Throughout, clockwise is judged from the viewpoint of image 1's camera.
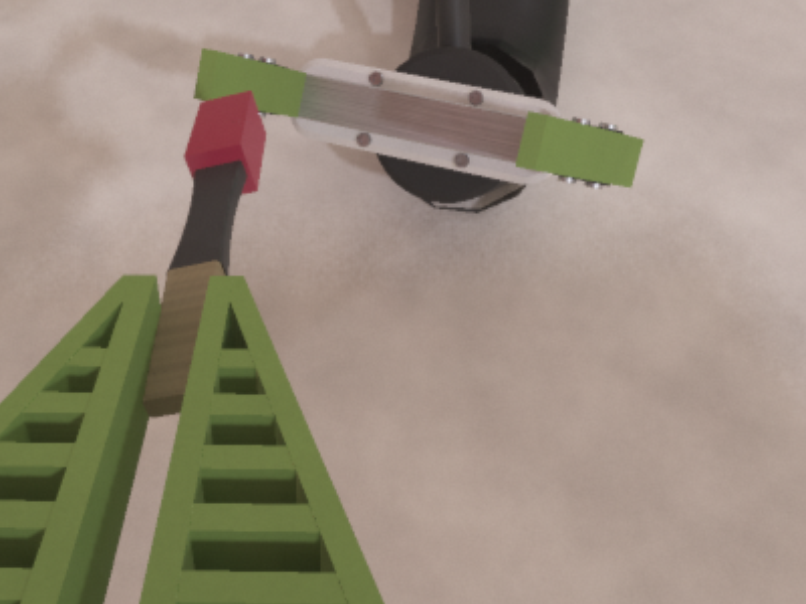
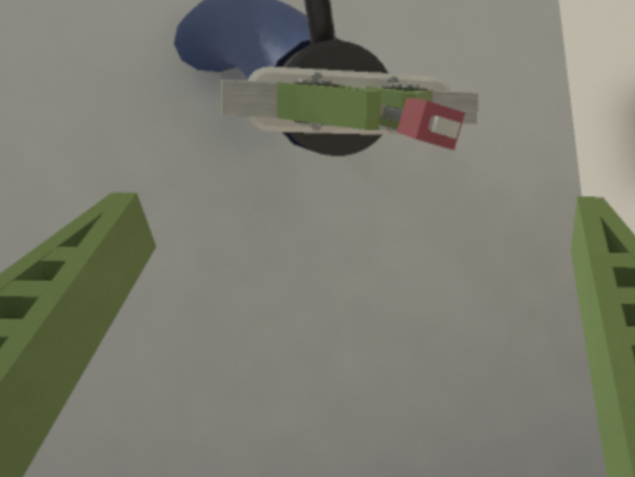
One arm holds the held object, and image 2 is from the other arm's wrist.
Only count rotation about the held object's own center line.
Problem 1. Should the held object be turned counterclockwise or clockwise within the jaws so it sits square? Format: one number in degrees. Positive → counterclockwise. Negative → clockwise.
-15

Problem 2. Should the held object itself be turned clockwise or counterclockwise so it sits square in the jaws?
clockwise
